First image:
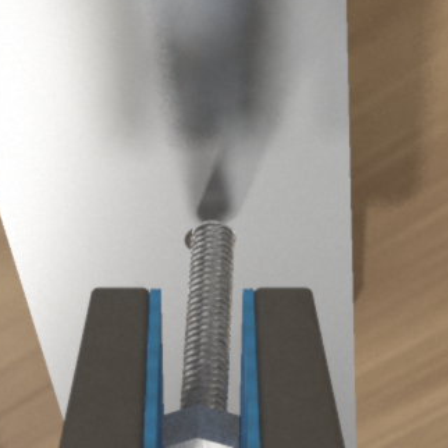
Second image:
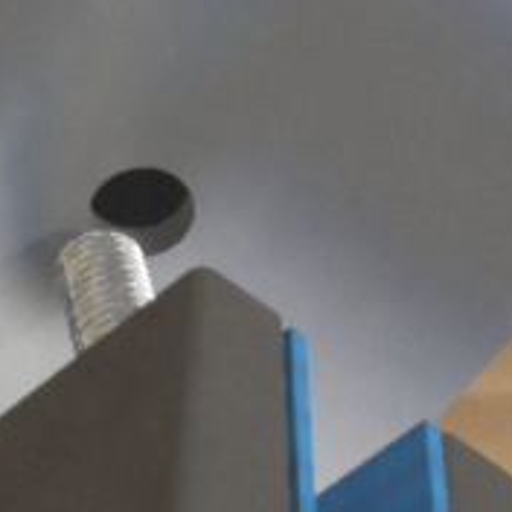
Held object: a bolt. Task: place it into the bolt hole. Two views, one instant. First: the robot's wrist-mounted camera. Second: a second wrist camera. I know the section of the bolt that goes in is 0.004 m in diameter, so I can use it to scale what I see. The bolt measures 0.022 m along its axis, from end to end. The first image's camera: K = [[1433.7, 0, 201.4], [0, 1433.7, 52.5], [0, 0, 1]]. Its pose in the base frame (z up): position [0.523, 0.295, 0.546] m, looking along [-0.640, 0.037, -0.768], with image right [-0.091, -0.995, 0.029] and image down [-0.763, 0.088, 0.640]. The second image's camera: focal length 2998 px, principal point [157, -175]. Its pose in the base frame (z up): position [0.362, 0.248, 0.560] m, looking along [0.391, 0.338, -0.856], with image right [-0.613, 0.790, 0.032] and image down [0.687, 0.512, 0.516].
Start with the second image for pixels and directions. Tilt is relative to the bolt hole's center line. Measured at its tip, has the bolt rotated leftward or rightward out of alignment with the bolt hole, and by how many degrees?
Leftward, 4.5°
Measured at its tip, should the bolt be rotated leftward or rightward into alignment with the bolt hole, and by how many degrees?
Rightward, 4.5°
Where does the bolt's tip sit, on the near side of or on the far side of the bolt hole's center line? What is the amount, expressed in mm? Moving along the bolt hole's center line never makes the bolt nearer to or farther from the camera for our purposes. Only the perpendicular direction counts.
Far side, 2 mm
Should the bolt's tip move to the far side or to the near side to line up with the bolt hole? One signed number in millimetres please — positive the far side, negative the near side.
-2
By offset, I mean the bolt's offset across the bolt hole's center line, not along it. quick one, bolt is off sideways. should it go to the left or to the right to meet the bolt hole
to the right
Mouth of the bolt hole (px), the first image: [210, 239]
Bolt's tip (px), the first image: [213, 232]
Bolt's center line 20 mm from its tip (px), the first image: [202, 436]
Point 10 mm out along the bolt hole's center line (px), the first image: [214, 332]
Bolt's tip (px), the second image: [99, 265]
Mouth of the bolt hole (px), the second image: [141, 212]
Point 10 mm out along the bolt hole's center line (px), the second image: [163, 349]
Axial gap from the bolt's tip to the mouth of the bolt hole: 1 mm
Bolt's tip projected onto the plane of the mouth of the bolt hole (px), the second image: [97, 249]
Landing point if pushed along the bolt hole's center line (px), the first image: [212, 221]
